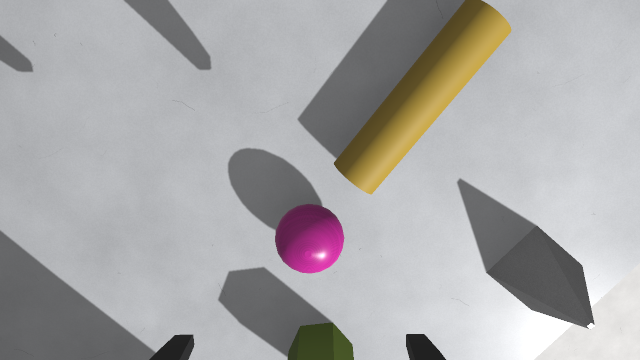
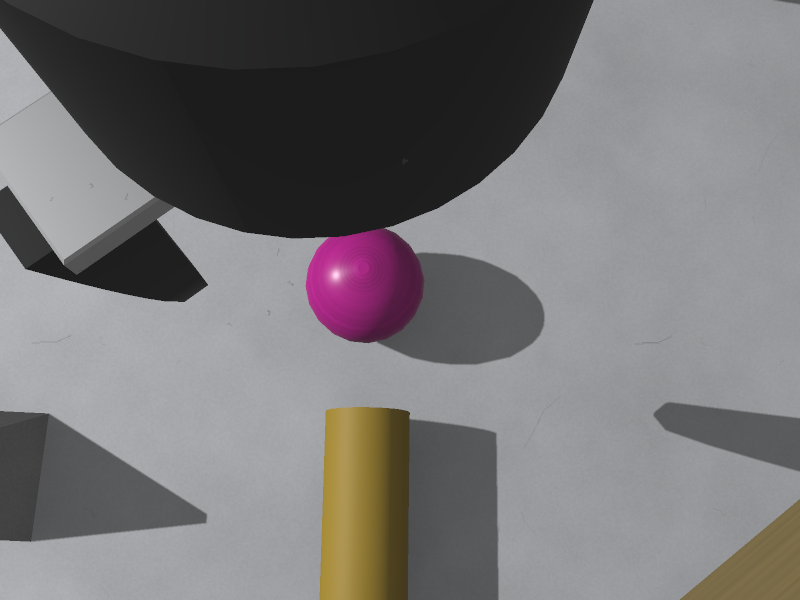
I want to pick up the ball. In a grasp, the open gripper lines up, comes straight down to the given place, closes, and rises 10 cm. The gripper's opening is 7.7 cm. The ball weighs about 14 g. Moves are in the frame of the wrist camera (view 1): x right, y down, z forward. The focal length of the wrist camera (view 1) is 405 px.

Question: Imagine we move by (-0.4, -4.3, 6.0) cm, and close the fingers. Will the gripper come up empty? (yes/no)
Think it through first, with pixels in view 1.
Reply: Open fingertips: (222, 208) and (373, 207)
Their height above the table: 1.8 cm
Way in: clear.
The fingers overlap it by 1.1 cm from their tips.
They only catch its edge, so the first finger pushes it aside.
Answer: yes
